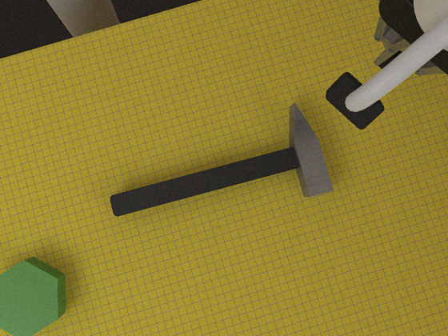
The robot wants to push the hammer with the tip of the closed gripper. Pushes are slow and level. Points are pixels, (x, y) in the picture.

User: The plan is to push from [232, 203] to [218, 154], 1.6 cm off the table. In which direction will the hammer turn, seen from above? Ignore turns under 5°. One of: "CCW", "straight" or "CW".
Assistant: CW
